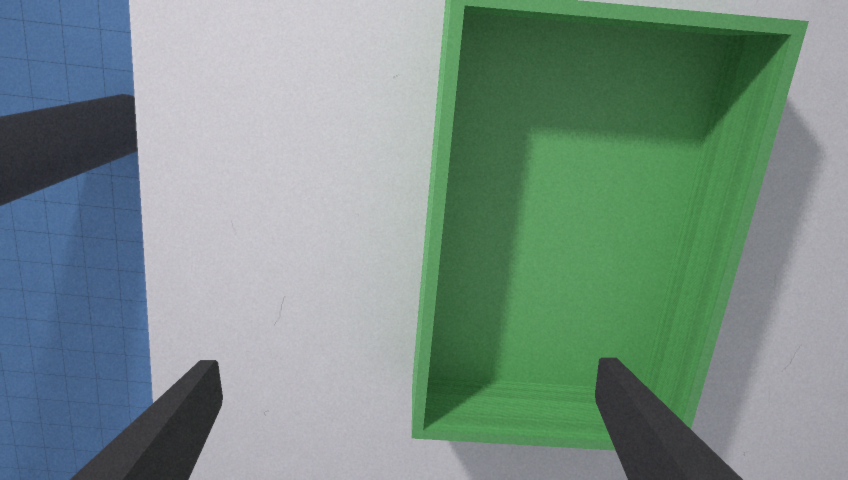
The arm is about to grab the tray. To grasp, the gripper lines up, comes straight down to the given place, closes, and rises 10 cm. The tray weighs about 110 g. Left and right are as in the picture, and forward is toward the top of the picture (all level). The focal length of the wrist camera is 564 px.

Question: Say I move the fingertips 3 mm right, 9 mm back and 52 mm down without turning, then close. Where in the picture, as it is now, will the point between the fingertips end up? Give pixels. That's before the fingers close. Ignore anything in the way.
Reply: (421, 316)

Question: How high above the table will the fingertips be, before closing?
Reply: 33 mm

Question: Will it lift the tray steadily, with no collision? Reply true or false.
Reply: true

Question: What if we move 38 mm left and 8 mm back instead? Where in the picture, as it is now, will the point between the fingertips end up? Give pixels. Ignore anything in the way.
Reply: (267, 405)

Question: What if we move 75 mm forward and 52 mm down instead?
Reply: (409, 66)

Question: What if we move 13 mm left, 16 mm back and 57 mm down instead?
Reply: (376, 328)

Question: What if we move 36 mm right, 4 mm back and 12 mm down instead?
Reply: (536, 366)

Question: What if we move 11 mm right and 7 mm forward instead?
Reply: (452, 356)

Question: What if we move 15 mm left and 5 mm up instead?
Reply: (351, 389)

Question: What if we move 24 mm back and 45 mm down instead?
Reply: (411, 363)
